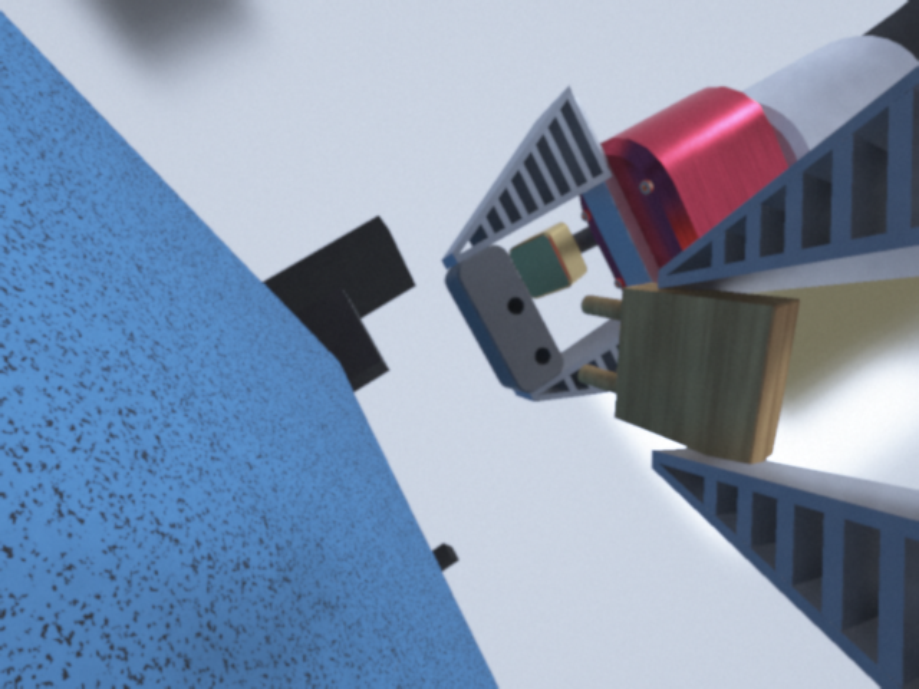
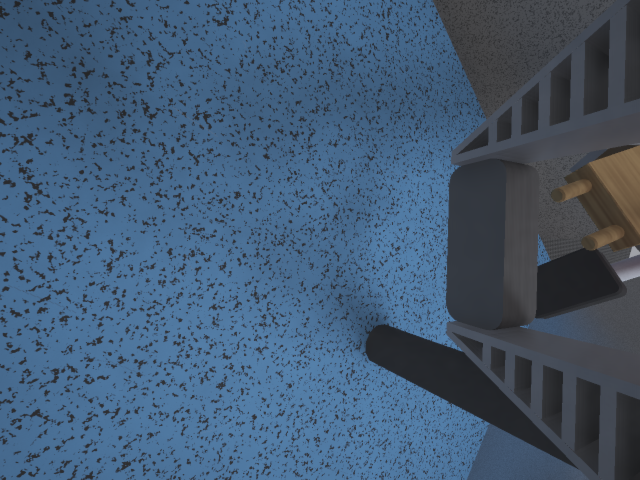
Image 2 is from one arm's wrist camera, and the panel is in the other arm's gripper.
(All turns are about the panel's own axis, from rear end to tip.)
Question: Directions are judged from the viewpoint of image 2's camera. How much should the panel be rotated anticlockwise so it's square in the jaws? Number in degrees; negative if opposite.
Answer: 14
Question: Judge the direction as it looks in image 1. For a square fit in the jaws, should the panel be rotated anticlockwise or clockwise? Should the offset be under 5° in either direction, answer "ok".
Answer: clockwise
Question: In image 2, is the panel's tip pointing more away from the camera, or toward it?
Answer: toward
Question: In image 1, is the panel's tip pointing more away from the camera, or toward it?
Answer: away
